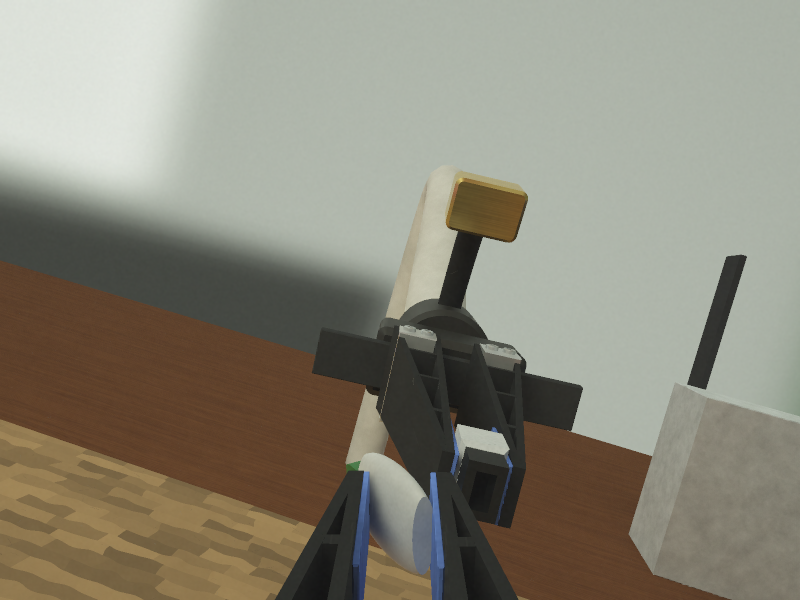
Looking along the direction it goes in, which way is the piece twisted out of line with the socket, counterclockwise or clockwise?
It's twisted 14.2° counterclockwise out of line.
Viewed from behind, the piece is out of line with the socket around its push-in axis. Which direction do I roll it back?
Clockwise
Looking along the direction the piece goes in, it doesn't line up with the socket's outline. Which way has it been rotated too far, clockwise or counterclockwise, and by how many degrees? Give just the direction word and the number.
counterclockwise 14.2
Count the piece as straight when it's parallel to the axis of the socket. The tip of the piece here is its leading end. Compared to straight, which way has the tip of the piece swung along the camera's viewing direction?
Toward the camera
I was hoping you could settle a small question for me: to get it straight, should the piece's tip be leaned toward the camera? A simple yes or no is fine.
No
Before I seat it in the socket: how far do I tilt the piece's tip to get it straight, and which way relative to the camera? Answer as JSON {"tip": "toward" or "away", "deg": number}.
{"tip": "away", "deg": 5.0}
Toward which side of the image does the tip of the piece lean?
Left
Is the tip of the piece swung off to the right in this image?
No.
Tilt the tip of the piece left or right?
Right
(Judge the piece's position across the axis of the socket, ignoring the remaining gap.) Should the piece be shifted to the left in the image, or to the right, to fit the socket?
It should be shifted to the right.
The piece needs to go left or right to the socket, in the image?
Right
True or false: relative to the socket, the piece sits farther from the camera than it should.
False
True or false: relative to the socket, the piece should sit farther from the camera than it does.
True
